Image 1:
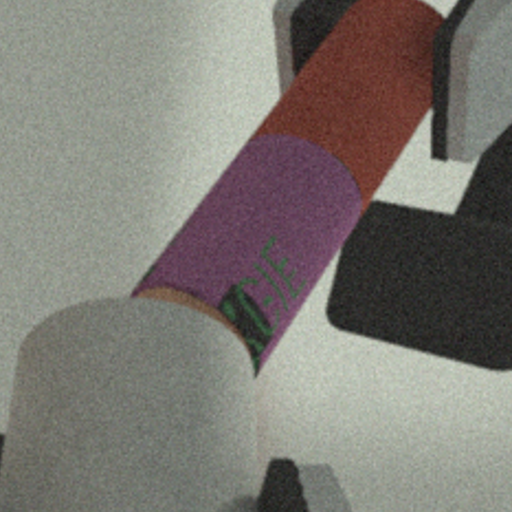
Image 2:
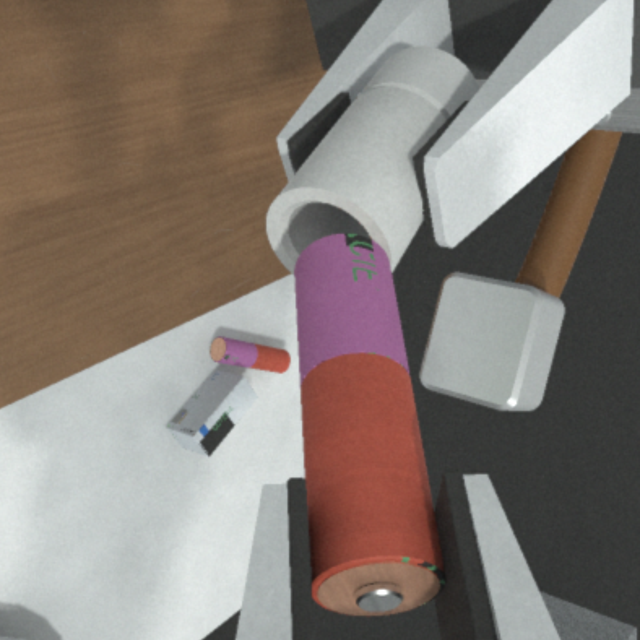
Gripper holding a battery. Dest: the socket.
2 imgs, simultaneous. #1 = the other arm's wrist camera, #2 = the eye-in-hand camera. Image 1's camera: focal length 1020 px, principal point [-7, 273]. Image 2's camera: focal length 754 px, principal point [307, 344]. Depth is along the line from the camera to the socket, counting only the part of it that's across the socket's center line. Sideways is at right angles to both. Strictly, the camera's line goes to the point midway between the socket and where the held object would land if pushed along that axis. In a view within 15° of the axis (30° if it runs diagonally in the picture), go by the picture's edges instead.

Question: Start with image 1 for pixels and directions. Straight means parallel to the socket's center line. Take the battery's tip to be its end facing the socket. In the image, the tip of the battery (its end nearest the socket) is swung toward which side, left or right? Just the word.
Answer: left
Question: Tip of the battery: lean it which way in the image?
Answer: Right
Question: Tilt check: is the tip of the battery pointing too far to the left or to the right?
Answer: left
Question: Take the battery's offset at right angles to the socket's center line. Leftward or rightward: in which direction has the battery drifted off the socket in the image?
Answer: Rightward
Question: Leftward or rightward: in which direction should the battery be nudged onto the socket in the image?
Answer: Leftward
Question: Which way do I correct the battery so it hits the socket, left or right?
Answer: left
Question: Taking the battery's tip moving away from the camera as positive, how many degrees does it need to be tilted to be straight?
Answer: -4°
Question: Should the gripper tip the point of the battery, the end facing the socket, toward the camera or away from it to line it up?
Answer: Toward the camera
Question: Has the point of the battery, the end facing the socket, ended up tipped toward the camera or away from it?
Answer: Away from it
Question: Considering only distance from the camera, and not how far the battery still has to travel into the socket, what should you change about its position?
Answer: Move it closer to the camera
